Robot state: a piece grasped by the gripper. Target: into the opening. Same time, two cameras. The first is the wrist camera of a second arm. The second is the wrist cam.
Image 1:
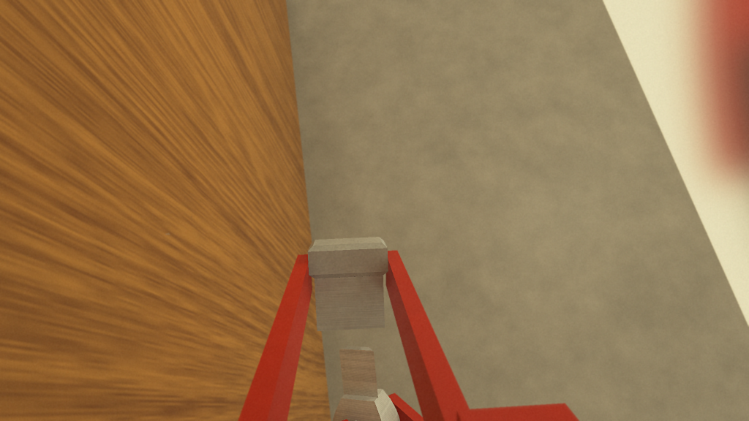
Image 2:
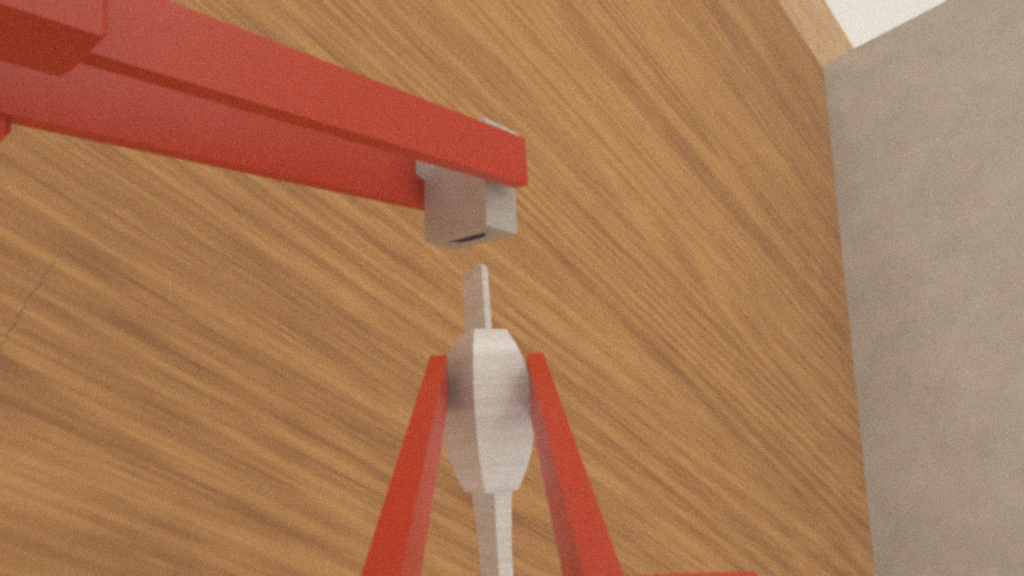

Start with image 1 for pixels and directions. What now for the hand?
Tilt the piece's tail end 3.2 deg left, pivoting on its tip. Roll it 23.2 deg clockwise, as seen from its tail end. Shift the piece 1.8 mm left. Then guide it straight in.
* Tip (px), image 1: [357, 348]
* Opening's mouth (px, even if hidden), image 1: [350, 323]
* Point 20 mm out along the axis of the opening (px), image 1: [353, 383]
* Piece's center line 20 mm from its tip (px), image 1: [363, 407]
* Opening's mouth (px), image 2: [470, 238]
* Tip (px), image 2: [476, 270]
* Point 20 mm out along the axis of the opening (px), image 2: [471, 319]
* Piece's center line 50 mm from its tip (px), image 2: [490, 486]
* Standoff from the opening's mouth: 8.2 mm
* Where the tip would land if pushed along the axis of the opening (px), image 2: [475, 237]
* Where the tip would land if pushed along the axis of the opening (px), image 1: [356, 323]
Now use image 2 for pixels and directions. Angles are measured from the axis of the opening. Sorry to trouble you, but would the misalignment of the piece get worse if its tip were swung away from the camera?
Yes
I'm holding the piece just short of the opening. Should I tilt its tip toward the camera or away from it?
Toward the camera.
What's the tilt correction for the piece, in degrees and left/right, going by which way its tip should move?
2.7° right
